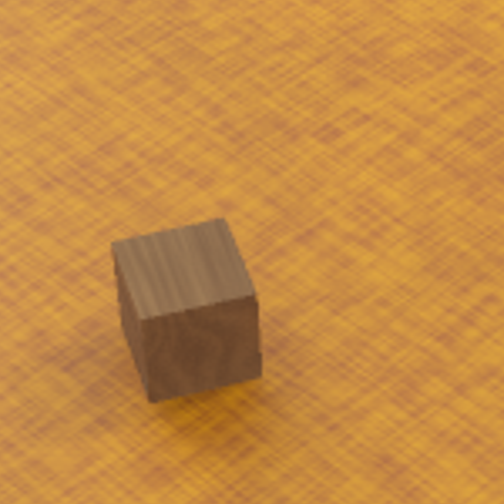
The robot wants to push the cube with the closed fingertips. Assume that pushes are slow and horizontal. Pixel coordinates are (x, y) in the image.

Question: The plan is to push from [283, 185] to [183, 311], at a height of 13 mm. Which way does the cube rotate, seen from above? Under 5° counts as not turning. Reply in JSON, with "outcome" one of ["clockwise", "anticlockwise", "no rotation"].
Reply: {"outcome": "no rotation"}
